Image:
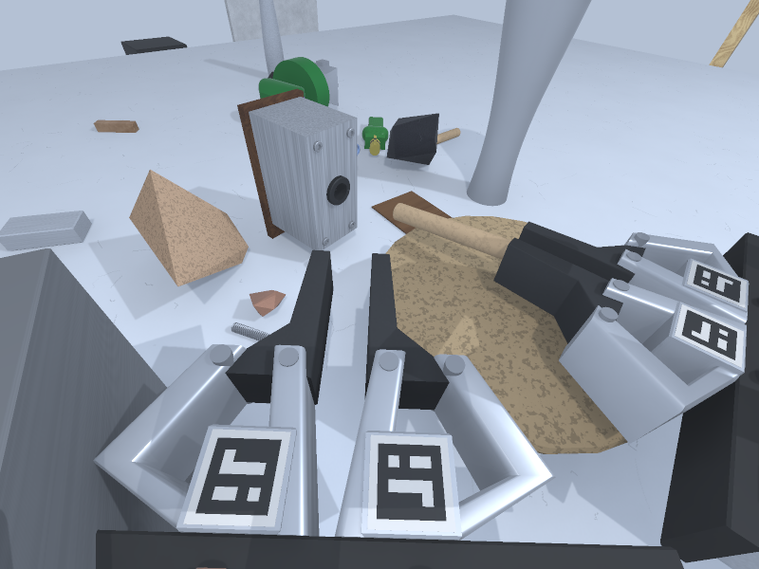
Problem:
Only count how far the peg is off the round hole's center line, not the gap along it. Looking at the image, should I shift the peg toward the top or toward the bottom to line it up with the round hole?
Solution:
Shift it toward the bottom of the image.

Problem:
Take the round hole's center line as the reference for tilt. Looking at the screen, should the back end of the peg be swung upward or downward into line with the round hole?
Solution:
downward

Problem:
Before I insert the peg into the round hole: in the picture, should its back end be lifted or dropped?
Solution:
Dropped

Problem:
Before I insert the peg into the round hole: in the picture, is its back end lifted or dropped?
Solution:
Lifted

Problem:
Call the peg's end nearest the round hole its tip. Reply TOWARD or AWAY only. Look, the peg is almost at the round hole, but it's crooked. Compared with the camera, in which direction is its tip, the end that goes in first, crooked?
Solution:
AWAY
